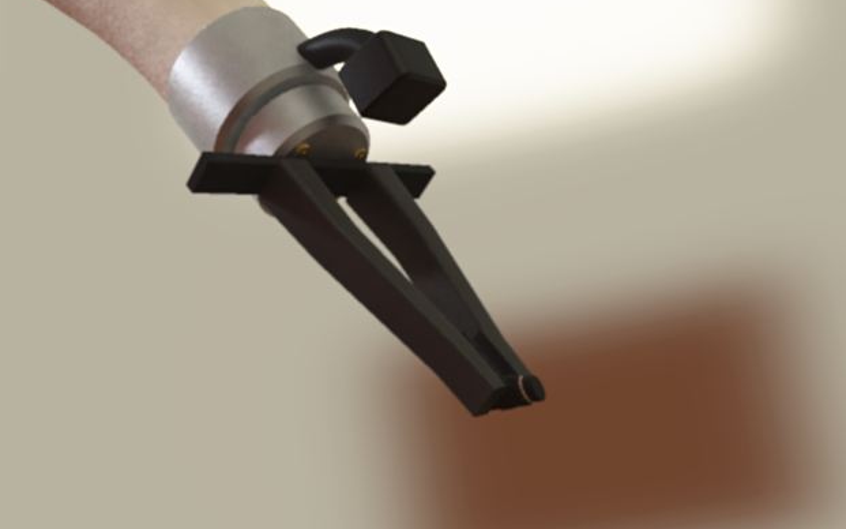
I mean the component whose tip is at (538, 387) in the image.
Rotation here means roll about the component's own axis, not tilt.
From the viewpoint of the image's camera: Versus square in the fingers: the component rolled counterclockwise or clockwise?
Counterclockwise

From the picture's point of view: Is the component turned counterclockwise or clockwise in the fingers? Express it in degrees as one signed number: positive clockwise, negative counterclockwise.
-32

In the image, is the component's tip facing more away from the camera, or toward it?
Toward
